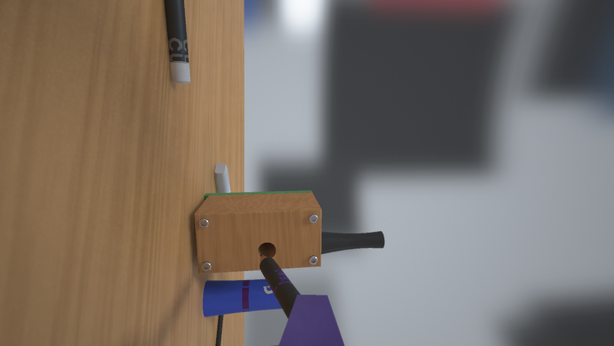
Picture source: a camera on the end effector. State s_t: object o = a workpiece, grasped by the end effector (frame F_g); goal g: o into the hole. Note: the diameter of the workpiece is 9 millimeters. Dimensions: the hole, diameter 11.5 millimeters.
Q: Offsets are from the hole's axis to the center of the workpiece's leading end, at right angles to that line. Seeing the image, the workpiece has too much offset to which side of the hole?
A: The left
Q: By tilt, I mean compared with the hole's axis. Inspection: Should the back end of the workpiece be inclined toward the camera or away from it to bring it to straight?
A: The back end should be inclined 9° away from the camera.
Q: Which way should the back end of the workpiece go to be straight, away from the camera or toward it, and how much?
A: Away from the camera, 9 degrees.
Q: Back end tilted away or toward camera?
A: toward
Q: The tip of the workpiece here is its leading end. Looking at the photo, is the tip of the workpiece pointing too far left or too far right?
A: It's pointing too far left.
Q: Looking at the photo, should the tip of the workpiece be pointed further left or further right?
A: It should be pointed further right.
